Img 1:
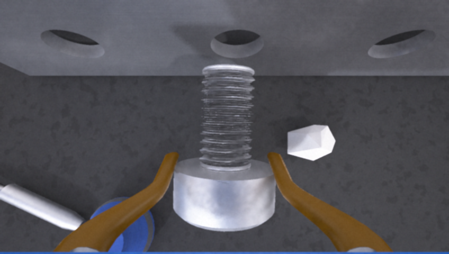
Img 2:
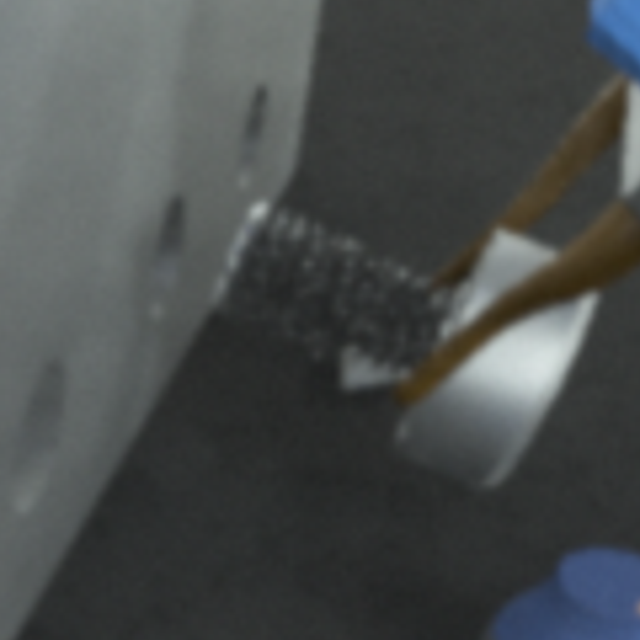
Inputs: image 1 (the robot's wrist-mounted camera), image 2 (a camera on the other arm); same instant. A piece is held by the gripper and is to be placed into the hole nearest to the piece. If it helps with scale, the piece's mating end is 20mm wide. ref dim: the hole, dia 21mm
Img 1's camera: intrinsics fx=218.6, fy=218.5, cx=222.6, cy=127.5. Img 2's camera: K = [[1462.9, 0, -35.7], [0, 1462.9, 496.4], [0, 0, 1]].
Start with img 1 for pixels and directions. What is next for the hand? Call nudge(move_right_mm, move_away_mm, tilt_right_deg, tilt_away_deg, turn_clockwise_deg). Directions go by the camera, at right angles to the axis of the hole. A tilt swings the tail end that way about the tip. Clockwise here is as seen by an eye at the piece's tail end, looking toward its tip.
nudge(3.4, 4.0, 2, -12, 0)

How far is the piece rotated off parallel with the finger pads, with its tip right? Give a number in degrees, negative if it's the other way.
2
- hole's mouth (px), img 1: (237, 45)
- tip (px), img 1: (228, 70)
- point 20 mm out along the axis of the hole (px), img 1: (237, 93)
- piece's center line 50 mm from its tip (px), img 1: (223, 201)
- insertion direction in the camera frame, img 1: [0.00, -0.99, 0.16]
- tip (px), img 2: (235, 255)
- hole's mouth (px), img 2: (167, 256)
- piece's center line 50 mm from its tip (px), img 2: (529, 377)
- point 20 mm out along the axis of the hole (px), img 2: (284, 277)
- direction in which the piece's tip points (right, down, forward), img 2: [-0.89, -0.42, 0.20]
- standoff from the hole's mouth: 12.1 mm
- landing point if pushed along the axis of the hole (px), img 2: (164, 242)
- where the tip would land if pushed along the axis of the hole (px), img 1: (228, 40)

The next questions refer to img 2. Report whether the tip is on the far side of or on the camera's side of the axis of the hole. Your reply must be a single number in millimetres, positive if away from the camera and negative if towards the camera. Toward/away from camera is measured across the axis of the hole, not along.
-4.8
